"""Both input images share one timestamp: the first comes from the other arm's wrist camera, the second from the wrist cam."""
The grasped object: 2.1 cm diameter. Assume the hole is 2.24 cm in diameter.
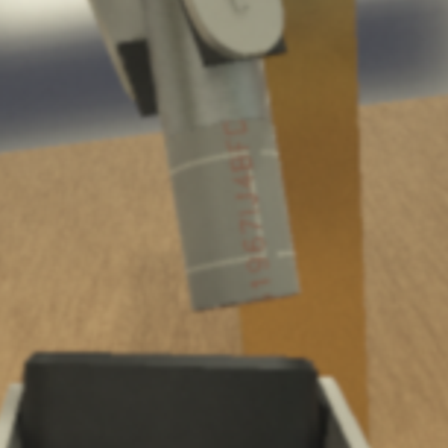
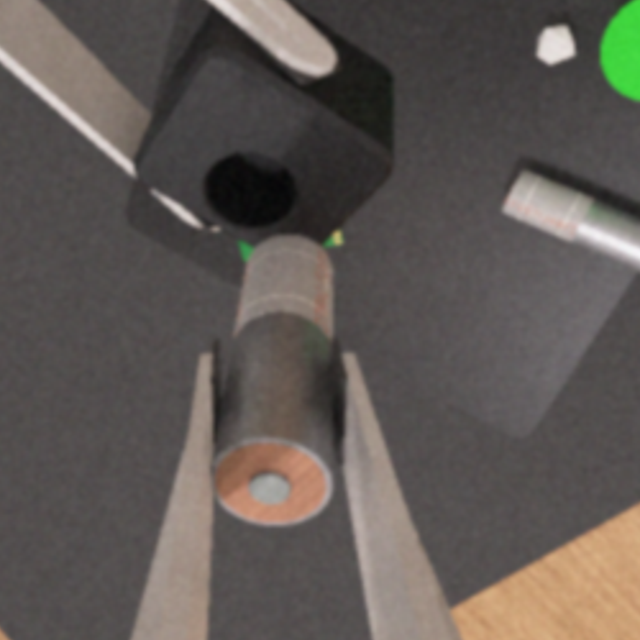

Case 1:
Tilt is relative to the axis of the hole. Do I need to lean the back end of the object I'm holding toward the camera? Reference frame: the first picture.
No.
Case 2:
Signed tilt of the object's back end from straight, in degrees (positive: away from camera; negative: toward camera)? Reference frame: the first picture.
-4.1°
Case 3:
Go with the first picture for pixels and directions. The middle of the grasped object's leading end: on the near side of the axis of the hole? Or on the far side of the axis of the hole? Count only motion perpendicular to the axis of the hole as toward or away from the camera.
far side
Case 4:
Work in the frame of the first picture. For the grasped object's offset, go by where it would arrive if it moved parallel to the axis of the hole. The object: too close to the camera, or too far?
Too far
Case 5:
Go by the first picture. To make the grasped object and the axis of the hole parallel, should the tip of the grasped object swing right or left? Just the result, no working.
left
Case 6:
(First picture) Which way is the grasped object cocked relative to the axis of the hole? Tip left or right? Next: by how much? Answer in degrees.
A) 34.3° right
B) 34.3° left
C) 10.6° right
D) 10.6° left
C
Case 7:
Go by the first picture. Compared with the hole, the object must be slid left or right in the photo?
Left
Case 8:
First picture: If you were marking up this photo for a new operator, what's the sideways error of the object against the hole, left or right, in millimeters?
Right, 5.8 mm
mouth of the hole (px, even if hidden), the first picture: (212, 358)
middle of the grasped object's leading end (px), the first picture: (245, 303)
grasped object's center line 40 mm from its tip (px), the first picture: (212, 98)
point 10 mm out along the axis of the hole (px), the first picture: (214, 301)
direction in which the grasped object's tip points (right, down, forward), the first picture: [0.16, 0.99, 0.02]
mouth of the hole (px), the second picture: (250, 193)
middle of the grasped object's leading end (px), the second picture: (289, 272)
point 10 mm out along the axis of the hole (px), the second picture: (244, 219)
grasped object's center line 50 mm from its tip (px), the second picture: (277, 406)
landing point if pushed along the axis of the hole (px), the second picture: (293, 242)
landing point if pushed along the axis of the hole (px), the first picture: (244, 361)
